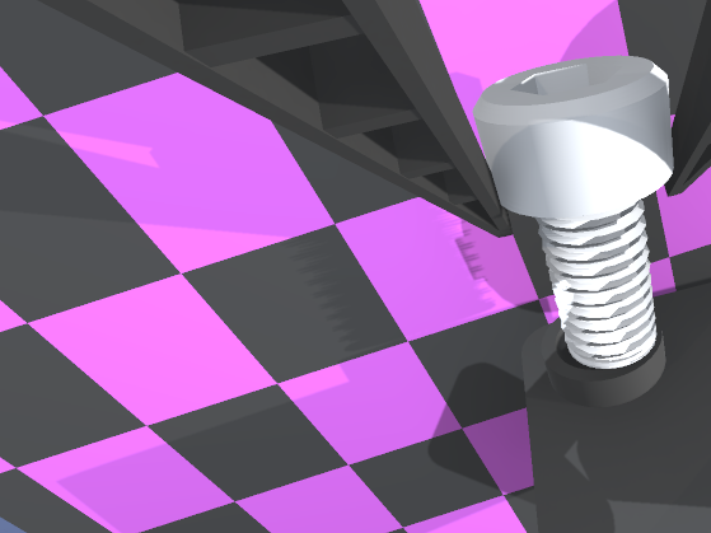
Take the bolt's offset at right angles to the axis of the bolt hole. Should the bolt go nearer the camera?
No
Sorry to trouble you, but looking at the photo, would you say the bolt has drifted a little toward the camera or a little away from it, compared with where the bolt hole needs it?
toward
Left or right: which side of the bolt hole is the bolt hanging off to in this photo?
right
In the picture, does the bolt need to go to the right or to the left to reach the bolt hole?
It needs to go to the left.
